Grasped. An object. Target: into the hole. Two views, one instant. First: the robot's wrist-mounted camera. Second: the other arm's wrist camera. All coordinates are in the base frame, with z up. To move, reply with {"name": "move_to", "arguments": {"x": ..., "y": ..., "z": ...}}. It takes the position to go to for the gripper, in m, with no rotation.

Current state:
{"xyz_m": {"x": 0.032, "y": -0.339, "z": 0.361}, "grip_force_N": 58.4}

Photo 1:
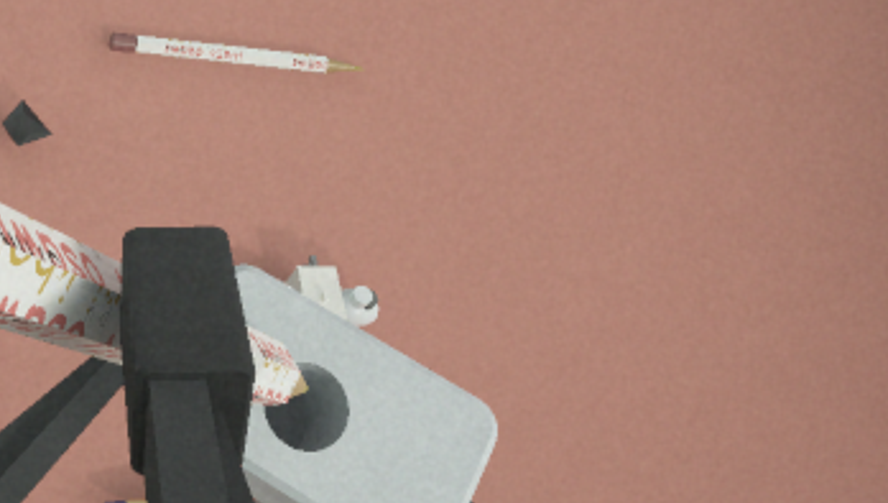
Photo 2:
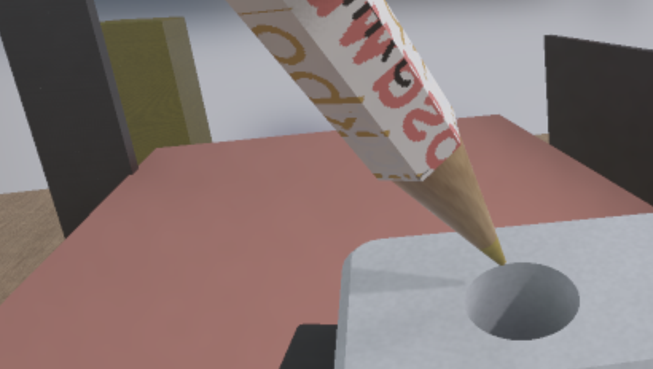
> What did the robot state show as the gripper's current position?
{"x": 0.032, "y": -0.339, "z": 0.361}
